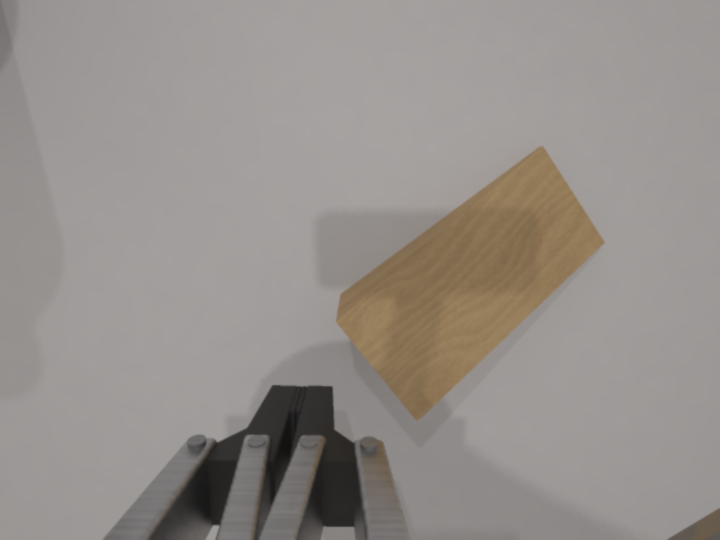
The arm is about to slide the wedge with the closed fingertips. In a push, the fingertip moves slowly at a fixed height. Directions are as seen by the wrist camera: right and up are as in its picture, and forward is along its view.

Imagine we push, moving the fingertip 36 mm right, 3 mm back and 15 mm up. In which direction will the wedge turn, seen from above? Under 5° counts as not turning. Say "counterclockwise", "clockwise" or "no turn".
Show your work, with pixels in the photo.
The push goes from [302, 411] to [410, 368].
In the photo, it goes mostly right.
The center of mass is at [447, 294]. Projected to the push's height, it's at [455, 304].
The push's line passes below the center of mass.
Pushing right, below the center of mass, turns it counterclockwise.
Answer: counterclockwise
